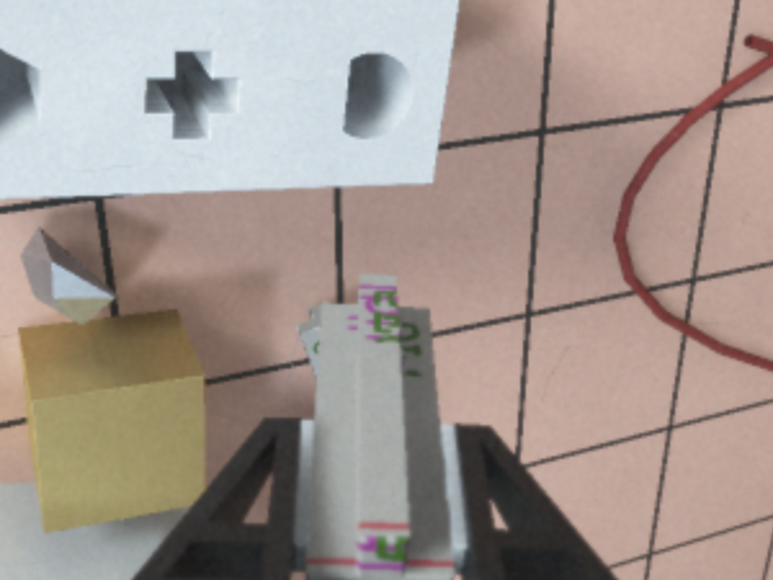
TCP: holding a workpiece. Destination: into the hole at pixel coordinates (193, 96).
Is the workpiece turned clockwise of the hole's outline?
No.
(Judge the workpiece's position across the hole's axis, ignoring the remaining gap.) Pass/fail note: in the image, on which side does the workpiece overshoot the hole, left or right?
Right
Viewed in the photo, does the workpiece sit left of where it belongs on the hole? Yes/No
No
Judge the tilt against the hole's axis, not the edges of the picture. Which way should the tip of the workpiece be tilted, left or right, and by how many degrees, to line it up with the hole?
Left, 20 degrees
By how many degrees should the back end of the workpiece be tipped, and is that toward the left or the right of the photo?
20°, toward the right.
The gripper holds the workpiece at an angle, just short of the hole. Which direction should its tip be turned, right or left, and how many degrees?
Left, 20 degrees
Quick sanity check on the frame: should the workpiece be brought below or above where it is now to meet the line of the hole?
Above
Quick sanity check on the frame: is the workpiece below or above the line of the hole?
Below
